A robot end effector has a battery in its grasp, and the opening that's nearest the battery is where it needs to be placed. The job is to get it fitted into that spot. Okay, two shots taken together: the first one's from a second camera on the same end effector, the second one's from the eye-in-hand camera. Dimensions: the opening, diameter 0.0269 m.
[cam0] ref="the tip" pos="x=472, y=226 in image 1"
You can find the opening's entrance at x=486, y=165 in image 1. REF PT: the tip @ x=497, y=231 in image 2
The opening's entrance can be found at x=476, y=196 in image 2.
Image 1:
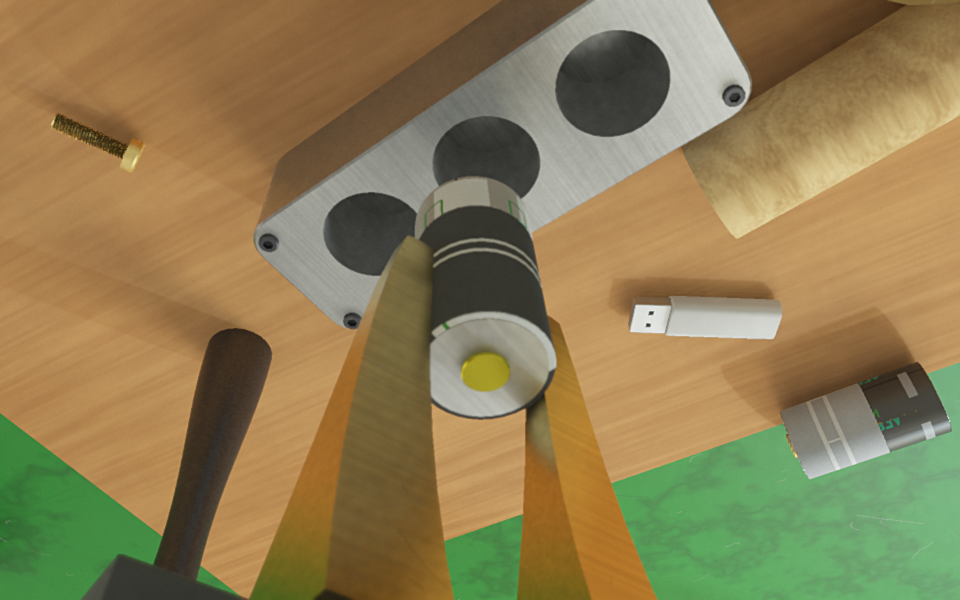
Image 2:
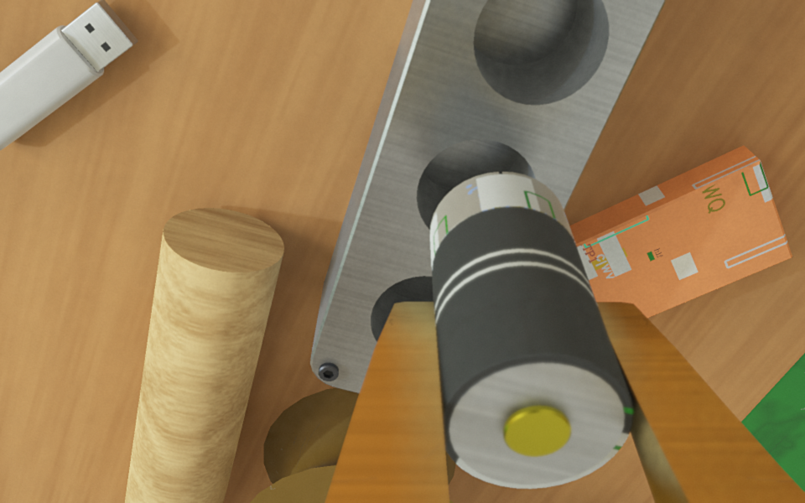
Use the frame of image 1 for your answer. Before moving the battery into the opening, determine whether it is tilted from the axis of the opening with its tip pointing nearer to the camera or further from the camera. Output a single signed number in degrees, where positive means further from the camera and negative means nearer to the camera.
3

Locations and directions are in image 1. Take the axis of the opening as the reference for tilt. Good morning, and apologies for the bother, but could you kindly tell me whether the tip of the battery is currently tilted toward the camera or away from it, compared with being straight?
Away

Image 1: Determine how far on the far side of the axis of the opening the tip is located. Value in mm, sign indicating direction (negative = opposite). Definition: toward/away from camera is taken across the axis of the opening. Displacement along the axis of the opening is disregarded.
2.0

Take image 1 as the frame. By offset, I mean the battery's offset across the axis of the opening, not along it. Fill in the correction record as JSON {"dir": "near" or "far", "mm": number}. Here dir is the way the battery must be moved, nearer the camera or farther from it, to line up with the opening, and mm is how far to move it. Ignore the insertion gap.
{"dir": "near", "mm": 2.0}

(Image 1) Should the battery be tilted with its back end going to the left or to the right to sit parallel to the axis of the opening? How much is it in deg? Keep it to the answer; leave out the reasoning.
left, 2°

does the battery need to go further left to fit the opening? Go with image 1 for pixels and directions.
no
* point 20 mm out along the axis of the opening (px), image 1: x=488, y=209
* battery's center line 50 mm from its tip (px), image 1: x=485, y=369
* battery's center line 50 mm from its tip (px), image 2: x=536, y=427
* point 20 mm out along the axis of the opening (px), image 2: x=485, y=239
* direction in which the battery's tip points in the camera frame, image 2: [0.01, -0.55, 0.83]
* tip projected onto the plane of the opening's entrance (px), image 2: x=485, y=180
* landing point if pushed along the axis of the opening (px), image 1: x=471, y=172

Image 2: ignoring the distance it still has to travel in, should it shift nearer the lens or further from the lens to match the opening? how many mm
further from the lens, 3.3 mm

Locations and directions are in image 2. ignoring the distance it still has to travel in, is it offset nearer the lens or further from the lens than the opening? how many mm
nearer the lens, 3.3 mm
